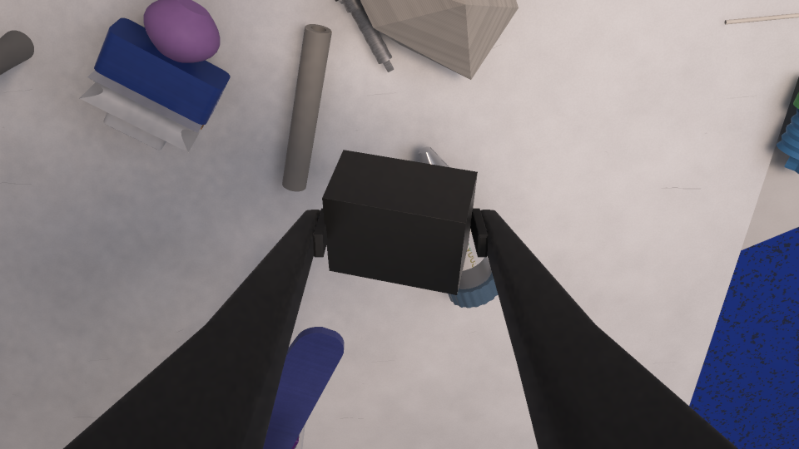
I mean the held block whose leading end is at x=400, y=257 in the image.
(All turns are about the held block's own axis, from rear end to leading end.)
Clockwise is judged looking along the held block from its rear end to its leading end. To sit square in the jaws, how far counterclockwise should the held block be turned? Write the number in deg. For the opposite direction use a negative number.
13
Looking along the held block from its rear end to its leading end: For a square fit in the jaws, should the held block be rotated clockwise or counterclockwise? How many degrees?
counterclockwise, 13 degrees
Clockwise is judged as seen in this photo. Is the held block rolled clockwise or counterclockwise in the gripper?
clockwise
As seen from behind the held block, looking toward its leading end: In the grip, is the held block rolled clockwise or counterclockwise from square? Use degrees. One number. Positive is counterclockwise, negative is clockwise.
-13
